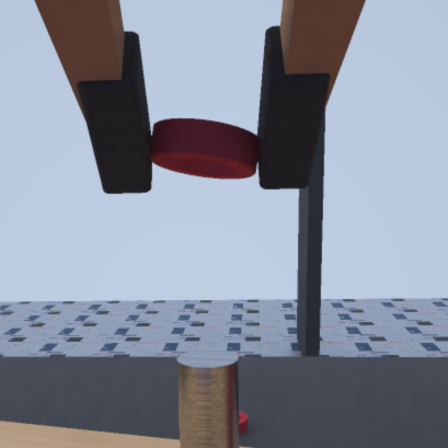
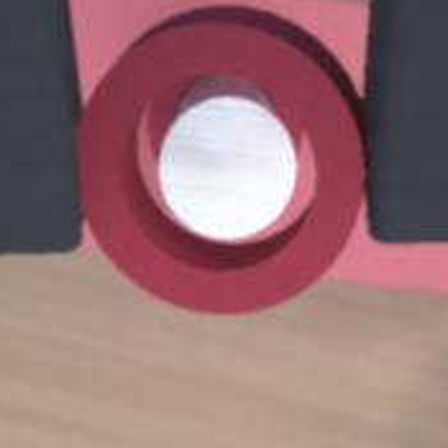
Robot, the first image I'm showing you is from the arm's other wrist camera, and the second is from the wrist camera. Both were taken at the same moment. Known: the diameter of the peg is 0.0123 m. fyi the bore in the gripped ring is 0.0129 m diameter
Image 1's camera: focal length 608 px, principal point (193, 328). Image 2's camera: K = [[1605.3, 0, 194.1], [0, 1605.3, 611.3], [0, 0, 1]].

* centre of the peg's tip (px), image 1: (207, 358)
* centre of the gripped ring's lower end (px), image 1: (202, 167)
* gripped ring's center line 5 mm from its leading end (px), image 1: (206, 138)
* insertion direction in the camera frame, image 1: [0.03, 0.97, 0.25]
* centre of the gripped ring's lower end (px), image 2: (230, 151)
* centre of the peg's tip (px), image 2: (227, 168)
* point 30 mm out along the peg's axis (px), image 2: (229, 208)
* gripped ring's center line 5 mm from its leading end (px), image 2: (218, 172)
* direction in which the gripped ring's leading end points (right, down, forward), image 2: [0.17, -0.52, 0.83]
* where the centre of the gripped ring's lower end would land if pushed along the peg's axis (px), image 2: (227, 115)
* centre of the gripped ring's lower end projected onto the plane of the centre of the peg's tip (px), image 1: (206, 365)
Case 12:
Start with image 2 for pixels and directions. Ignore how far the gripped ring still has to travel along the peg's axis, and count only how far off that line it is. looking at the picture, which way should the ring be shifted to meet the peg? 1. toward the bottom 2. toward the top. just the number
1
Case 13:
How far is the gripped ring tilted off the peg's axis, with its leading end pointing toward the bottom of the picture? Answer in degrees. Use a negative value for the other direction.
-11.2
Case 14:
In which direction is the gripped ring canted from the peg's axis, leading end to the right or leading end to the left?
right
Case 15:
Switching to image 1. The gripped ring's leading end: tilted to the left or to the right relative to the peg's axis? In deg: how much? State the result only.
9.3° left
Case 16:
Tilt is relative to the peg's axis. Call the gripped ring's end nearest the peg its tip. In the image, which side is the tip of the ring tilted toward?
Left
